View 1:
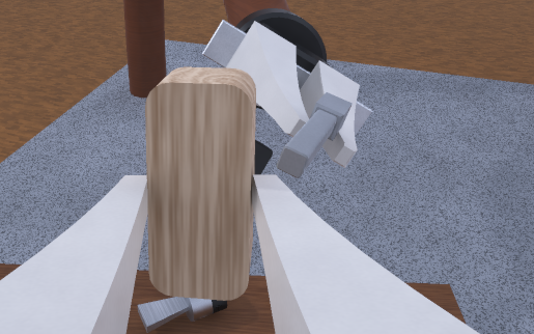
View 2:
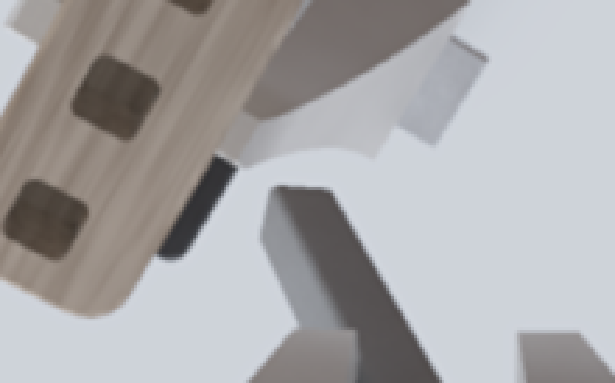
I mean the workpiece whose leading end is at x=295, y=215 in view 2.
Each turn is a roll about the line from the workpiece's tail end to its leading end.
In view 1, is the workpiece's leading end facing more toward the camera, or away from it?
toward
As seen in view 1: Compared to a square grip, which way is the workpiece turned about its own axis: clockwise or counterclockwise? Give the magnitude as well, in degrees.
counterclockwise, 14°
